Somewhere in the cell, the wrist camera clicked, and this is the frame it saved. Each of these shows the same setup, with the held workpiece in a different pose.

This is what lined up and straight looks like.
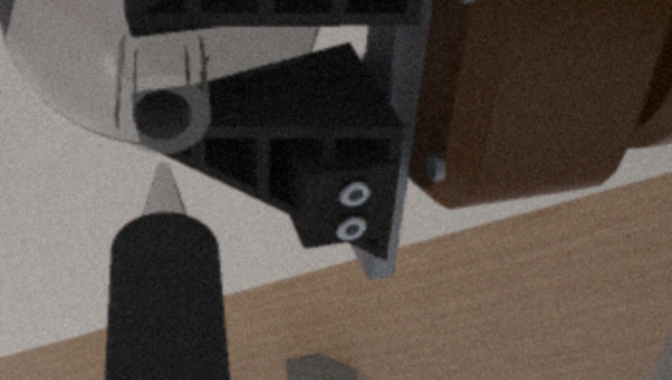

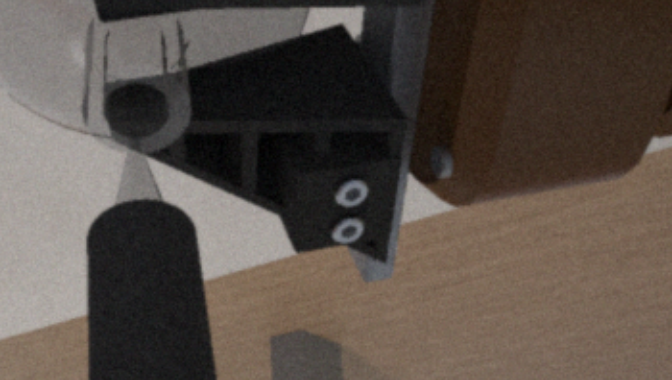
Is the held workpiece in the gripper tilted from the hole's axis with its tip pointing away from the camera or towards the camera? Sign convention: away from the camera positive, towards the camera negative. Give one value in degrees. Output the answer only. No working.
-2
